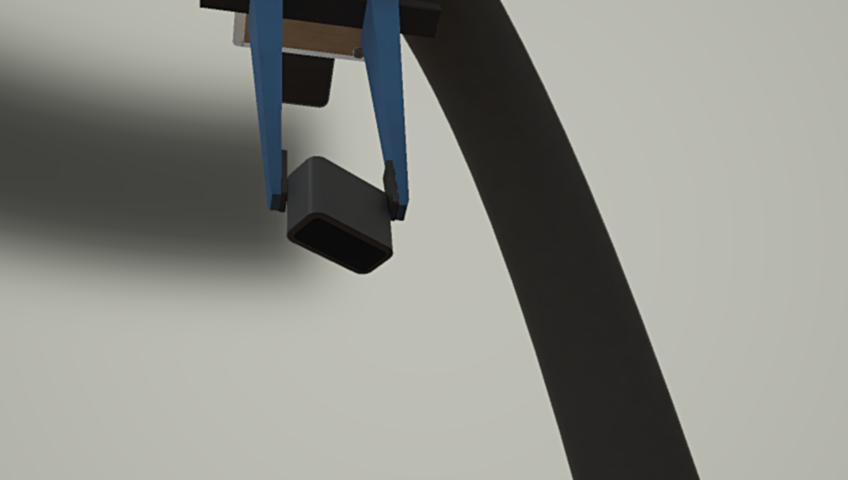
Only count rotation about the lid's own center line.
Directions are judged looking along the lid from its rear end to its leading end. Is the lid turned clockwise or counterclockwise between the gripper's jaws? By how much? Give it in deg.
31° counterclockwise
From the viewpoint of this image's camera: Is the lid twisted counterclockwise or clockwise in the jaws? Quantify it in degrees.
31° clockwise
